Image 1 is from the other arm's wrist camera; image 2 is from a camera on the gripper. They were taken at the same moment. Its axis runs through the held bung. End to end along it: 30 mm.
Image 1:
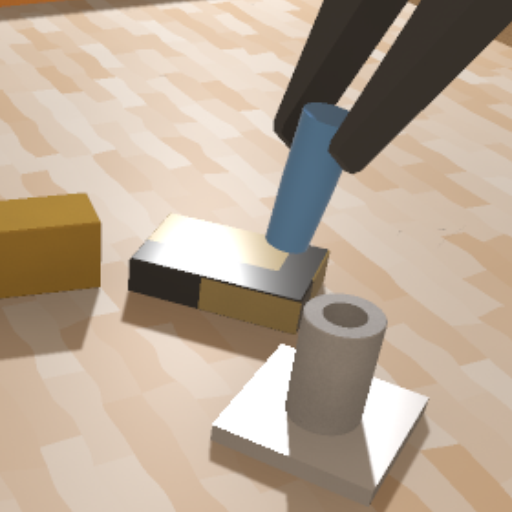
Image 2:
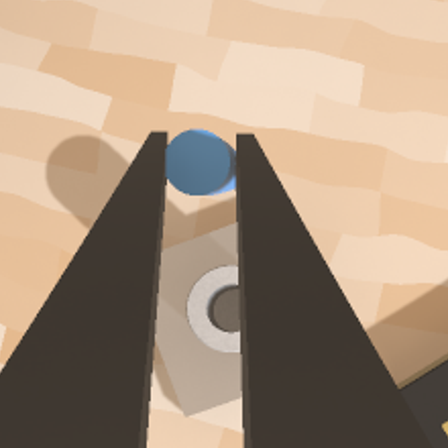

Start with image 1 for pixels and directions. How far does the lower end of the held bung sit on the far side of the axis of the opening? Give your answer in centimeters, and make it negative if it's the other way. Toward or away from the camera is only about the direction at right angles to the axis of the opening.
-2.40

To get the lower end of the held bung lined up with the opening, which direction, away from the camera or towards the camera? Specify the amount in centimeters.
2.40 cm away

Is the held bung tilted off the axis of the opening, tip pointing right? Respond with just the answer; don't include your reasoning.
no

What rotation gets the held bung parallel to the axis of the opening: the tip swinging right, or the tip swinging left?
right

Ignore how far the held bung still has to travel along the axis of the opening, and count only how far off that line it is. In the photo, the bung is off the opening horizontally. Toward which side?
The left side

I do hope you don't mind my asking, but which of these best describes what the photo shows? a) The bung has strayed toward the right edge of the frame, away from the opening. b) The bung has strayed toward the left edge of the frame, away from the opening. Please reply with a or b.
b

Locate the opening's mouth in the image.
(345, 314)

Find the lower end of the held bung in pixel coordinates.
(286, 242)

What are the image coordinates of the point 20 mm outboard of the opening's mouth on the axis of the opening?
(360, 249)

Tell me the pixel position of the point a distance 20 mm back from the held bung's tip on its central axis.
(315, 161)

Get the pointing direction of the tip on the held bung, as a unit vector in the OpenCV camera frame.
[-0.18, 0.75, 0.63]

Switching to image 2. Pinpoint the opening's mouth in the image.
(231, 308)

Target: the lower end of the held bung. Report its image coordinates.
(221, 169)

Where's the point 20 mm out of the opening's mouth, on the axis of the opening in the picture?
(227, 306)

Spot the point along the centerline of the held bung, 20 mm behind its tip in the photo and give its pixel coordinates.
(205, 165)

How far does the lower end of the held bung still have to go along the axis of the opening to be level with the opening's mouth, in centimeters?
3.18 cm

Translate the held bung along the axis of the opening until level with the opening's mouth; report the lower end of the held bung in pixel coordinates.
(228, 191)

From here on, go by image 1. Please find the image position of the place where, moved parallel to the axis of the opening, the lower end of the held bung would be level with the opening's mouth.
(267, 353)

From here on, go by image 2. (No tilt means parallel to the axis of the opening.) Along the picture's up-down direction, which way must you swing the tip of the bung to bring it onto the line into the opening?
Downward

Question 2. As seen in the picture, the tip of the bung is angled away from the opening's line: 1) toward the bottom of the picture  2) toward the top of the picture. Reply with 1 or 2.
2

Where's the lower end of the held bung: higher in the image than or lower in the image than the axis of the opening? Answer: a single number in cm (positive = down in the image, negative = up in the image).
-2.97

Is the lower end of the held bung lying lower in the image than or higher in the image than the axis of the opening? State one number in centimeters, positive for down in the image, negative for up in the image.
-2.97

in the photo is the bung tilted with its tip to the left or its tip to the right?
right
